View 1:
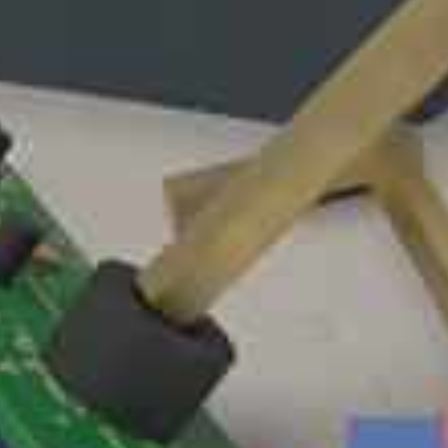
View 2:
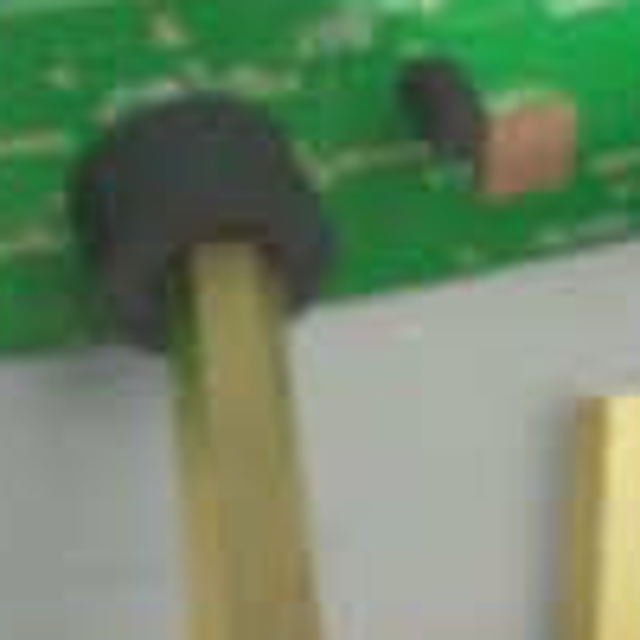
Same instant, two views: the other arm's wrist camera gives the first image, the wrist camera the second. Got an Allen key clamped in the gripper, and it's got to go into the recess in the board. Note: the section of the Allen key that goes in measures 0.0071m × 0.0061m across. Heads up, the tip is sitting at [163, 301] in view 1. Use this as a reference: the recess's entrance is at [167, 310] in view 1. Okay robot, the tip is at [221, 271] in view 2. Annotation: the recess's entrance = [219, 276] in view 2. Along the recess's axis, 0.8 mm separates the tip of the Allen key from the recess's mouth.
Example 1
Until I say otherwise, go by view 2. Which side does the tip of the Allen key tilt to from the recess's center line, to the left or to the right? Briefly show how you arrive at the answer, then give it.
Tip at [221, 271]
20 mm back along its center line: [243, 502]
If it were straight, that would be at [315, 494]
The difference has a component of 69.6 px to the left
At about 18.05 px/mm, that's 69.6 / 18.05 = 3.9 mm
Its tail end leans asin(3.9 / 20) = 11° that way, so its tip points to the right
Answer: Right
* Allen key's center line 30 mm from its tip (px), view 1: [393, 71]
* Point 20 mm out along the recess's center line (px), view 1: [295, 133]
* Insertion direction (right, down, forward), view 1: [-0.58, 0.76, 0.28]
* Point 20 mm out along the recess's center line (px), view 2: [312, 498]
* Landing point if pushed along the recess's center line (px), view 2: [218, 263]
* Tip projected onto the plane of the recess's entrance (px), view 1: [159, 308]
